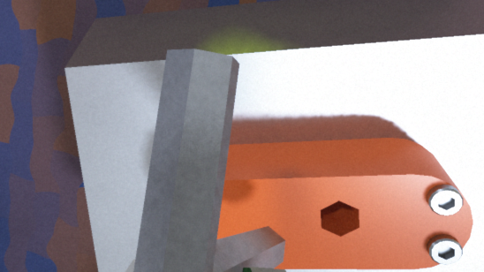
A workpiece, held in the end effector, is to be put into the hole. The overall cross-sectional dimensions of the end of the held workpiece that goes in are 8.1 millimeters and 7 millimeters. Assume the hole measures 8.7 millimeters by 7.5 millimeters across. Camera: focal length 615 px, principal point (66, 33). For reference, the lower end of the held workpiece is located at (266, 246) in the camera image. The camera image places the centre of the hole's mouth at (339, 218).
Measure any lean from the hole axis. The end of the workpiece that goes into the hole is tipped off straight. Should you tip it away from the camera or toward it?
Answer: toward

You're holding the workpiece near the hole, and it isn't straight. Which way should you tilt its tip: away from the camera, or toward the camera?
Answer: toward

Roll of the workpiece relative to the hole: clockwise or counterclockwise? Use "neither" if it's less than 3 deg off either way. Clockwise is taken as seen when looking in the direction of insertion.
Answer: Clockwise

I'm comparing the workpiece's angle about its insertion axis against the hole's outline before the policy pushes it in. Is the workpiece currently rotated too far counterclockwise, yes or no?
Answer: No.

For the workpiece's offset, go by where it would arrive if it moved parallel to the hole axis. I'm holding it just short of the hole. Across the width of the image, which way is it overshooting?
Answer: To the left.

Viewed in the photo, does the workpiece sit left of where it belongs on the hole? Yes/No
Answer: Yes

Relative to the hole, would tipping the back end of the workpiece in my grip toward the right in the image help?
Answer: Yes
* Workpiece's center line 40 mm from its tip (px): (227, 264)
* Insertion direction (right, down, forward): [0.21, -0.29, 0.93]
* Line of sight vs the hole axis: 34 deg
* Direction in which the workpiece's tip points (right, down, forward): [0.42, 0.24, 0.87]
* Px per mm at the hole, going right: 5.0

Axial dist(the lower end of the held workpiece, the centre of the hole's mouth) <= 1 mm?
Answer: No
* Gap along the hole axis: 11.4 mm
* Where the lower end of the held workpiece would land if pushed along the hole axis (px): (261, 214)
